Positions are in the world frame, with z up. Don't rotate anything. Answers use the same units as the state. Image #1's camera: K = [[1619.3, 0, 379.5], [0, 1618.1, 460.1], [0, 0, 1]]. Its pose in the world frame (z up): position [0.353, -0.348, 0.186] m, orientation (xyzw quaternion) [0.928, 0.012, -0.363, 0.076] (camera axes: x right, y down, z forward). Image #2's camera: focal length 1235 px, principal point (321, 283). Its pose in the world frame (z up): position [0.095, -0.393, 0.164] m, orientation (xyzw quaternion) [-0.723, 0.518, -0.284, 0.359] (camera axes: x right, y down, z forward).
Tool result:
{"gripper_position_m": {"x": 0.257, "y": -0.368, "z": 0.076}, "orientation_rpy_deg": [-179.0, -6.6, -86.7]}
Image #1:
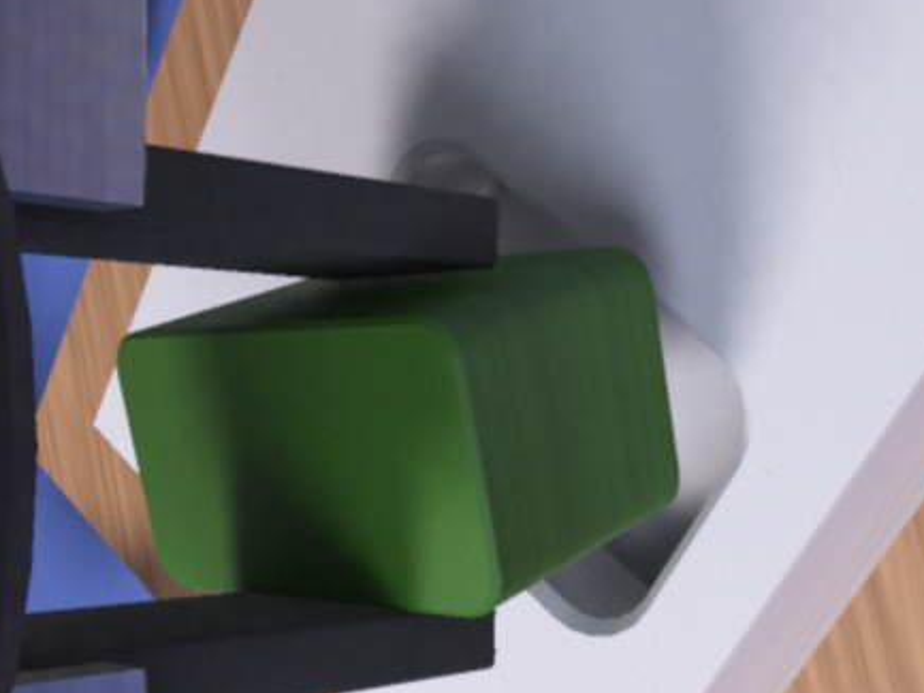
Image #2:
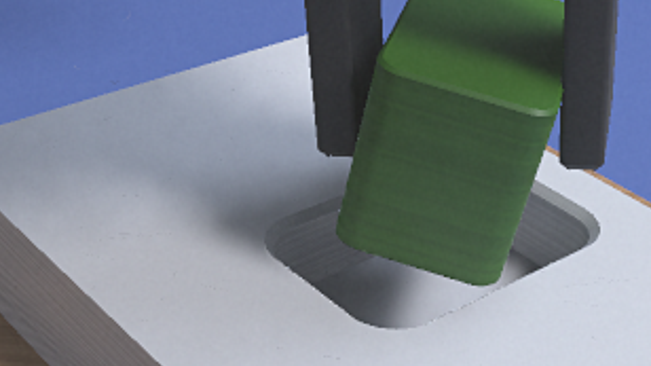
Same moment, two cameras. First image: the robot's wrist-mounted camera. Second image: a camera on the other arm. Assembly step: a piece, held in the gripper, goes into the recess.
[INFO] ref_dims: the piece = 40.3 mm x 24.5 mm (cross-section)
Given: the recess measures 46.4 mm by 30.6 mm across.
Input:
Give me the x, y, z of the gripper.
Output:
{"x": 0.257, "y": -0.368, "z": 0.076}
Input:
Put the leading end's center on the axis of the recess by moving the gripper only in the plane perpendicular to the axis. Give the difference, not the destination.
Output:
{"x": -0.001, "y": -0.001, "z": 0.000}
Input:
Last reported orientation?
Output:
[-179.0, -6.6, -86.7]
